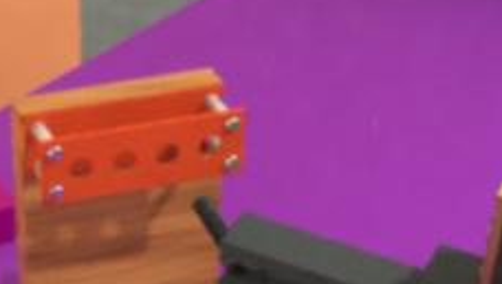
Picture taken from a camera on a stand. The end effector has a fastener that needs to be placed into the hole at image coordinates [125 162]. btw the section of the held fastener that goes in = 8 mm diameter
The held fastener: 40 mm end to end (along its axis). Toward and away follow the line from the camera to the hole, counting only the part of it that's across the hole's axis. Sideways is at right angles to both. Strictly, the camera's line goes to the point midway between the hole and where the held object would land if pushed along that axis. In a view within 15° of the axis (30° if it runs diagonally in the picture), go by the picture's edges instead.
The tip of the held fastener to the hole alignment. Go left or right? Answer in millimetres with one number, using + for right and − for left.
-13.5

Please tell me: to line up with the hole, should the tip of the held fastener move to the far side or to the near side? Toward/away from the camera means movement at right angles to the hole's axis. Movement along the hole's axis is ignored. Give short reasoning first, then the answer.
Tip at (201,202), hole at (125,162)
Gap along the axis ≈ 9.2 mm
Pushed straight in, it lands at (192,192)
Its miss has a component of 65.2 px to the far side
Scale that way ≈ 2.15 px/mm
Offset = 65.2 / 2.15 = 30.3 mm
So: near side

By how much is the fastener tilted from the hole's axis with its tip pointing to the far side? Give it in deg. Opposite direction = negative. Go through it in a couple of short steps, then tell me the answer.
Tip at (201,202)
30 mm back along its center line: (231,249)
If it were straight, that would be at (231,240)
The difference has a component of 7.7 px to the far side
At about 2.14 px/mm, that's 7.7 / 2.14 = 3.6 mm
Its rear end leans asin(3.6 / 30) = 7° that way, so its tip points to the near side
So: -7

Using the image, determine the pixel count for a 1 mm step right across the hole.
2.6
